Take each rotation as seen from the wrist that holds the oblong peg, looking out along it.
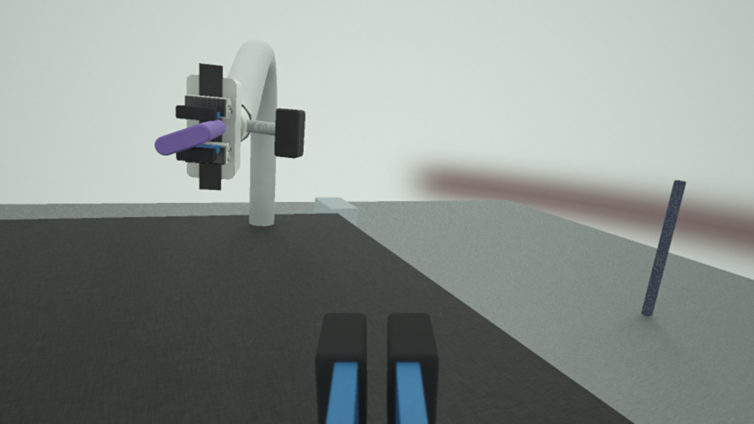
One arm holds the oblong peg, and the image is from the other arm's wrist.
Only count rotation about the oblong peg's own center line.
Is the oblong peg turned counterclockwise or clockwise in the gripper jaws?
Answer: Clockwise
